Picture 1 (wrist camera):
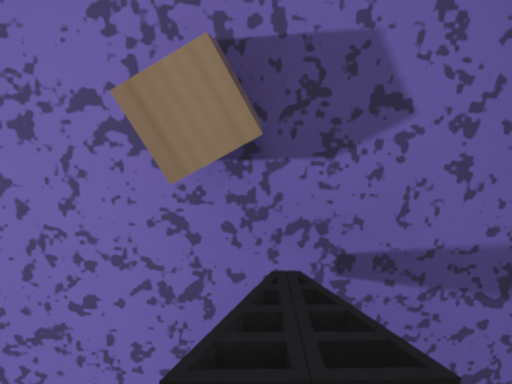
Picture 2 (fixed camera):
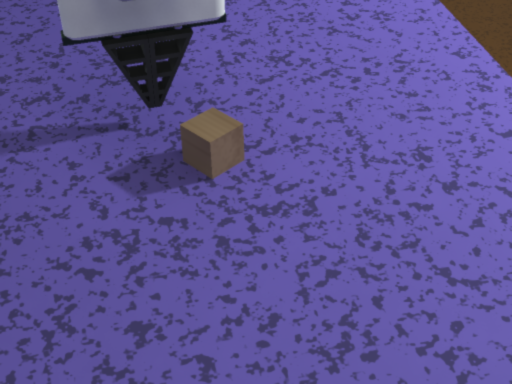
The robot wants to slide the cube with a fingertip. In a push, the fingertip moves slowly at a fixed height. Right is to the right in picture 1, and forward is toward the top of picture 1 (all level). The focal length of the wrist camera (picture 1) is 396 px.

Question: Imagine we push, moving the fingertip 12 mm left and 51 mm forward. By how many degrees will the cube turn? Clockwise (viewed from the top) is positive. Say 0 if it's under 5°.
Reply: -27

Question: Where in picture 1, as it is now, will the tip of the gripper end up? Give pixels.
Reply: (243, 107)

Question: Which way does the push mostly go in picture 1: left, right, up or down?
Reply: up

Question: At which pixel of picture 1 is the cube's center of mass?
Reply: (195, 107)

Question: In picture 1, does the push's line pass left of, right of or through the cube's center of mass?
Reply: Right of it
